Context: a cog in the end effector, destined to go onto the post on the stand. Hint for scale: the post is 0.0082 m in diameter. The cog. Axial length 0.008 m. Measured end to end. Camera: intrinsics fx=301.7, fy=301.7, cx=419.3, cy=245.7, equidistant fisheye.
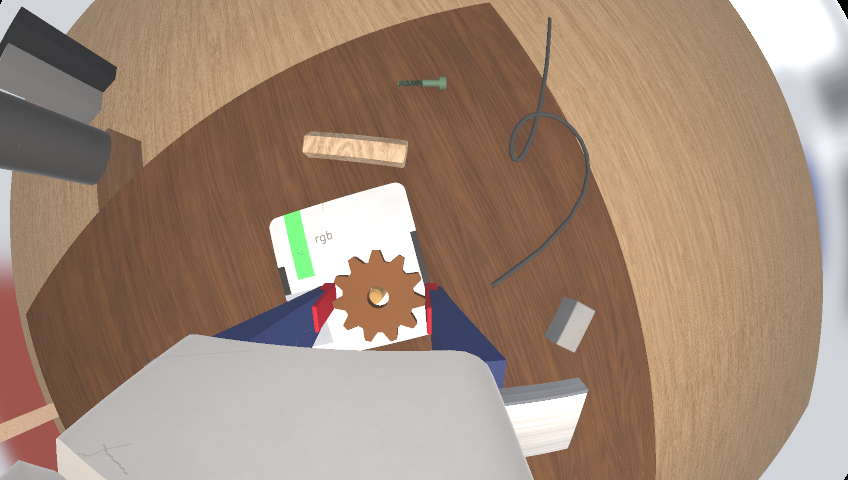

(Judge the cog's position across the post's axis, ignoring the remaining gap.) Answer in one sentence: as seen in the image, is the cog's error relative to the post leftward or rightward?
Its error is rightward.

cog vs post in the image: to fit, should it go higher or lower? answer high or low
low

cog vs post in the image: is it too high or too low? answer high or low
high

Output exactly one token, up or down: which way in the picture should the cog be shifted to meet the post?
down
